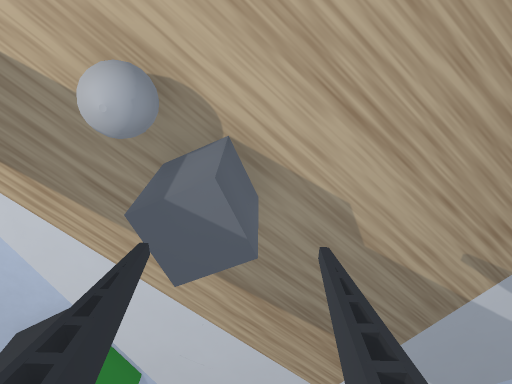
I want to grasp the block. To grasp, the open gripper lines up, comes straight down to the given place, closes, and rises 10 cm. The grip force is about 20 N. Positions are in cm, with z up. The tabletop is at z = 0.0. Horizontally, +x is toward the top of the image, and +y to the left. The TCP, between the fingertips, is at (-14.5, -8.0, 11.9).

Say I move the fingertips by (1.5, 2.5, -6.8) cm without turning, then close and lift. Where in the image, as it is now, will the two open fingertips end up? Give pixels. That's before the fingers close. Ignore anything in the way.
(140, 167) and (265, 170)

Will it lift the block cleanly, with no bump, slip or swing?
No
